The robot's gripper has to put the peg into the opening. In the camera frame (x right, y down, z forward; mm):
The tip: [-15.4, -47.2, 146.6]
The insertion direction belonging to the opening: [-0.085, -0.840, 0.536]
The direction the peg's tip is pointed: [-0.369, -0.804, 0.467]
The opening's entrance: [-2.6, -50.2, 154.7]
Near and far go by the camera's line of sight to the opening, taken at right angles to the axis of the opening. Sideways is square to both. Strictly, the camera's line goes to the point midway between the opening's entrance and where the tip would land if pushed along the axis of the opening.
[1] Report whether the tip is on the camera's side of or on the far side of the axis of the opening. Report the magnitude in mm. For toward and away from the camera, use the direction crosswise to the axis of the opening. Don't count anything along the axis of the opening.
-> Camera's side, 5.4 mm
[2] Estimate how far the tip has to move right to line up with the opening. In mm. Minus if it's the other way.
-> 13.3
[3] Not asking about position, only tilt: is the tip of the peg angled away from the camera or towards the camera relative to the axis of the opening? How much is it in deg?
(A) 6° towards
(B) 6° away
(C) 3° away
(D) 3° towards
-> D
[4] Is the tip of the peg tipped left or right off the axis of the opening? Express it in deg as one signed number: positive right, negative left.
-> -17
